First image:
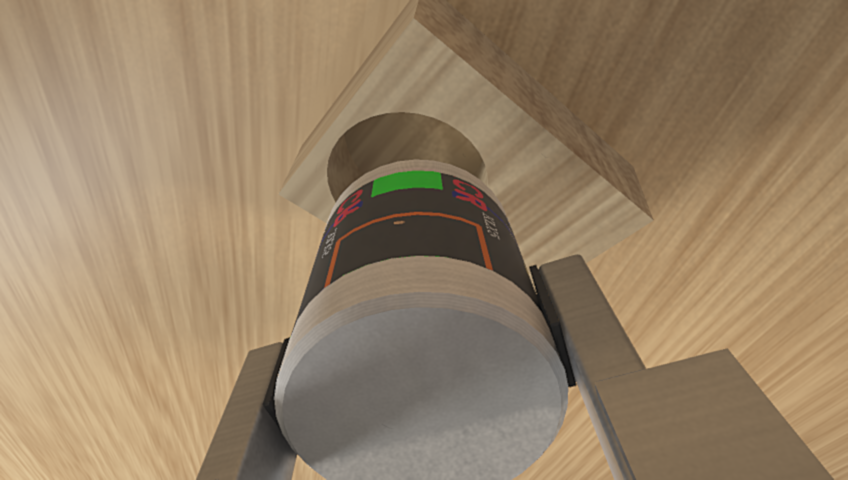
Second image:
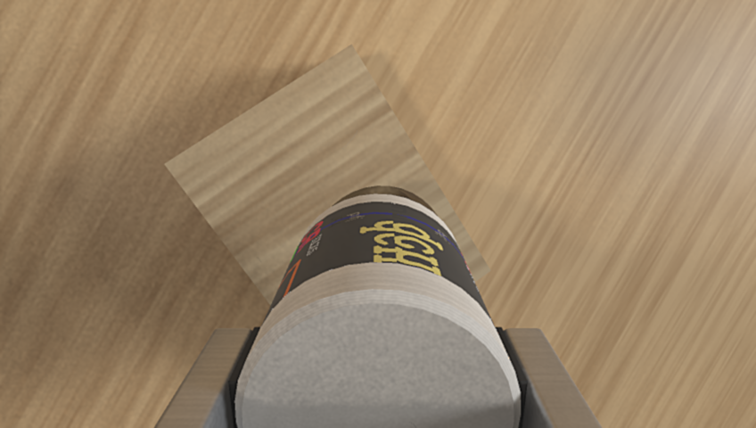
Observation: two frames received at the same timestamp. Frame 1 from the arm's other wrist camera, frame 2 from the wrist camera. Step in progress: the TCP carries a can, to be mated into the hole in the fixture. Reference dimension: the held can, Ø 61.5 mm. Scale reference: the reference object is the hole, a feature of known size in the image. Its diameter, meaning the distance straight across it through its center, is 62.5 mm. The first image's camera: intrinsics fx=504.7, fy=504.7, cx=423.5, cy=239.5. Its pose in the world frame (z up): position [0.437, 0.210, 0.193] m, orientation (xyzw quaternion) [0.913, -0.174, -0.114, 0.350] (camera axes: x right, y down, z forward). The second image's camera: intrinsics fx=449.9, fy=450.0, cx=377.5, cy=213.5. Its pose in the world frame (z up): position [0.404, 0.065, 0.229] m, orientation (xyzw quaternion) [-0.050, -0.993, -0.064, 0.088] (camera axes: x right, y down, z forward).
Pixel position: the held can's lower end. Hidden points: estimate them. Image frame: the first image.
x=418, y=244
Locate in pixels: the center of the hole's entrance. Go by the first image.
x=407, y=185
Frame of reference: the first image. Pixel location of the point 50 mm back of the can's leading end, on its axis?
x=420, y=345
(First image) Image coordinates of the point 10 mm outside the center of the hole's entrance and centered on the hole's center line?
x=404, y=201
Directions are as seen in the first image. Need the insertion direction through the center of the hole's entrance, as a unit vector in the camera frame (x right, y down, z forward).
[0.09, -0.68, 0.73]
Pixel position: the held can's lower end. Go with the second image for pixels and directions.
x=378, y=273
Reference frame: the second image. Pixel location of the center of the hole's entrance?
x=381, y=255
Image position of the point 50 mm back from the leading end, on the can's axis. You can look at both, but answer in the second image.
x=378, y=357
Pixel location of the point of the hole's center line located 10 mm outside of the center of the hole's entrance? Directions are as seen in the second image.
x=385, y=260
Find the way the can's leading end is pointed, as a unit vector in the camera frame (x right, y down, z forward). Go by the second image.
[0.00, -0.31, 0.95]
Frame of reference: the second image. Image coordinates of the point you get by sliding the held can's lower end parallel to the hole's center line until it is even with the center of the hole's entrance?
x=363, y=254
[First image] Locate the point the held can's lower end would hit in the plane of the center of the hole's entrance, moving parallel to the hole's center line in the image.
x=426, y=183
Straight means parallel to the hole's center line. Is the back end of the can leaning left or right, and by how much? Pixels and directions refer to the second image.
Left, 10°
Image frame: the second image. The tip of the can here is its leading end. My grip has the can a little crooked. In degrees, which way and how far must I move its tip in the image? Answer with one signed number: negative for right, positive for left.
10°
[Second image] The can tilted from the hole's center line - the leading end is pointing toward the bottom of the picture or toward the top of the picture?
up
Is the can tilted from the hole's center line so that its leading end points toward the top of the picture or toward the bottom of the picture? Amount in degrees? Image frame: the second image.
up, 11 degrees
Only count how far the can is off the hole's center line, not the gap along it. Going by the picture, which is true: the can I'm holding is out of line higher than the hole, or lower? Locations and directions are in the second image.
higher
